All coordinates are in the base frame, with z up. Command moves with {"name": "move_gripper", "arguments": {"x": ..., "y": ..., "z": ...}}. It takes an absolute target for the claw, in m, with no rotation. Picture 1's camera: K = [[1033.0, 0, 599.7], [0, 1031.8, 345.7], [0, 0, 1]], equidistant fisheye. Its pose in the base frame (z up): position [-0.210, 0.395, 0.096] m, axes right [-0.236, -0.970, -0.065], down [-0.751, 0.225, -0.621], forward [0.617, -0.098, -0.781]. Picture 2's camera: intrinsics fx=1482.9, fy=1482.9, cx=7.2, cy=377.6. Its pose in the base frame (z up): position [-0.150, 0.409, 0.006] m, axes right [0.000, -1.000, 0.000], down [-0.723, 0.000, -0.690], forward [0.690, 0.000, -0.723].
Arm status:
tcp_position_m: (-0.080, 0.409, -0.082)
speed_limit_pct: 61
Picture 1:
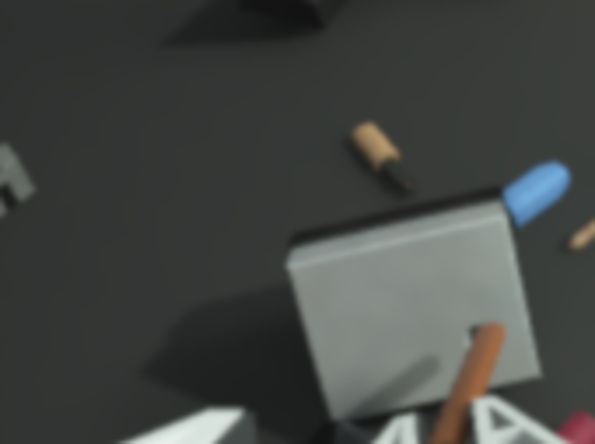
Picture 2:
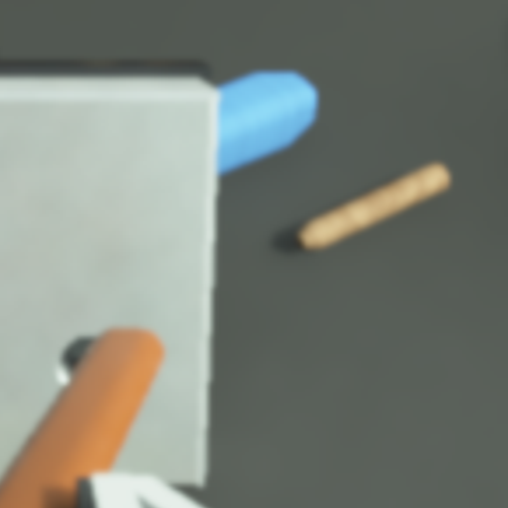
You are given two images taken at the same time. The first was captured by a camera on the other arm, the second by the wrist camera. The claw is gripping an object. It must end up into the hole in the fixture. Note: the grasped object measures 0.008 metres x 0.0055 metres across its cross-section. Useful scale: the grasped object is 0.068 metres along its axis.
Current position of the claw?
(-0.080, 0.409, -0.082)
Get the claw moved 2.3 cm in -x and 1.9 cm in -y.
{"name": "move_gripper", "arguments": {"x": -0.103, "y": 0.390, "z": -0.082}}
